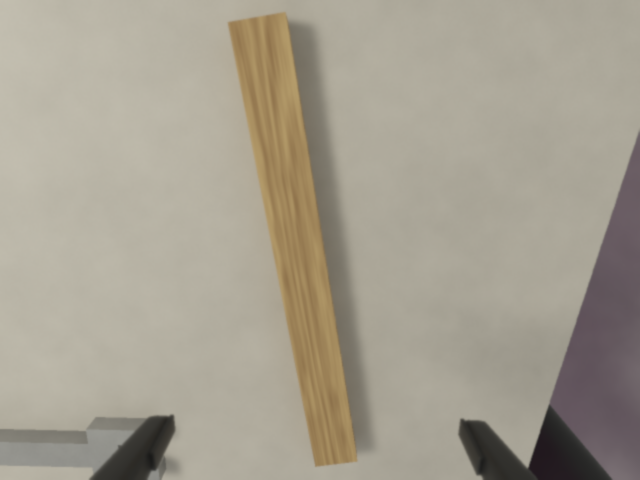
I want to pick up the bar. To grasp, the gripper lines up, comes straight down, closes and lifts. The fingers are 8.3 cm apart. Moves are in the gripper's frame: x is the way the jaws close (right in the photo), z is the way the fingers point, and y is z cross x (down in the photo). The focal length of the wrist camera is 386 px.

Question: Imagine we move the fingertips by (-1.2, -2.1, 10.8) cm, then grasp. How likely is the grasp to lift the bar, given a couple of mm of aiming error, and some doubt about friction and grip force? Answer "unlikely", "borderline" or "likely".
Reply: likely

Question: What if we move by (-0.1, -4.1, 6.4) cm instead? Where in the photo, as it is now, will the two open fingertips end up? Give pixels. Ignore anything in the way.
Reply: (219, 230) and (415, 233)

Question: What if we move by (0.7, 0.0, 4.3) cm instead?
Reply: (230, 344) and (438, 347)

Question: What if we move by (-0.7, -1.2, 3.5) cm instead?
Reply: (189, 325) and (411, 328)

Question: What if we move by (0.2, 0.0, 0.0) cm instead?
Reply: (180, 422) and (464, 426)
